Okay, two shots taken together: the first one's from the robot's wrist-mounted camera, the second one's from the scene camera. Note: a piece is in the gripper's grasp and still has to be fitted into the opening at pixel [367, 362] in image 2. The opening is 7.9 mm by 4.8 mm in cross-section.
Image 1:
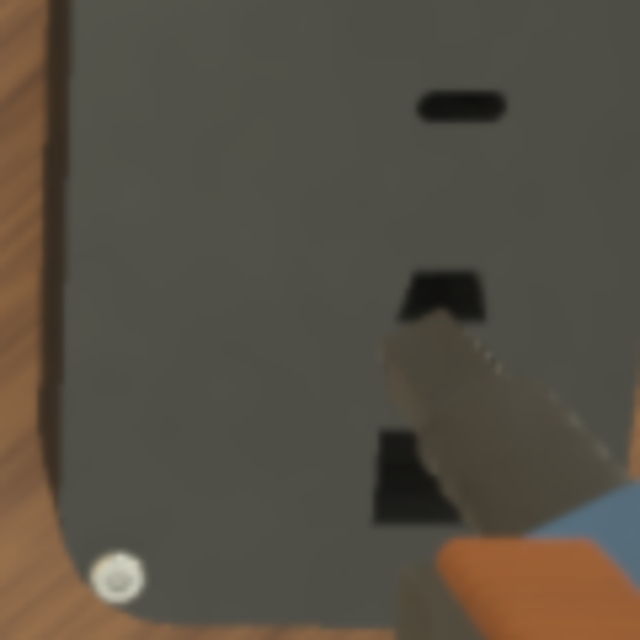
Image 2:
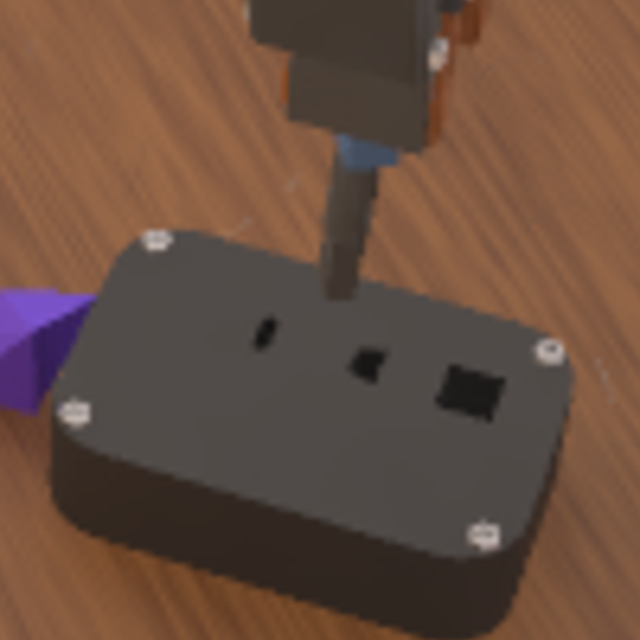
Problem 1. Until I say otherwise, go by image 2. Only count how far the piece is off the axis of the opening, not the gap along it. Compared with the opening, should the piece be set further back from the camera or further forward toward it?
Further back
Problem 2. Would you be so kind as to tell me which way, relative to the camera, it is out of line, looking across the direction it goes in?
Toward the camera
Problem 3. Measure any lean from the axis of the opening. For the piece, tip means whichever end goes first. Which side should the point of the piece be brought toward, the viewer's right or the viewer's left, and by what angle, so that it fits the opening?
The viewer's right, 3°
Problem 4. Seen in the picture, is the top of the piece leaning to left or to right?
right
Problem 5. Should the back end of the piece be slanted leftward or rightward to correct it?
It should be slanted leftward.
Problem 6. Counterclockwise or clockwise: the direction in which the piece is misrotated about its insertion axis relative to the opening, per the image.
counterclockwise
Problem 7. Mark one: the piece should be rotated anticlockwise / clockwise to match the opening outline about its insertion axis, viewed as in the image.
clockwise
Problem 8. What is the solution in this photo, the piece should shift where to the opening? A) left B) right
B
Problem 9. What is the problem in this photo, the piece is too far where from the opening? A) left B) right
A
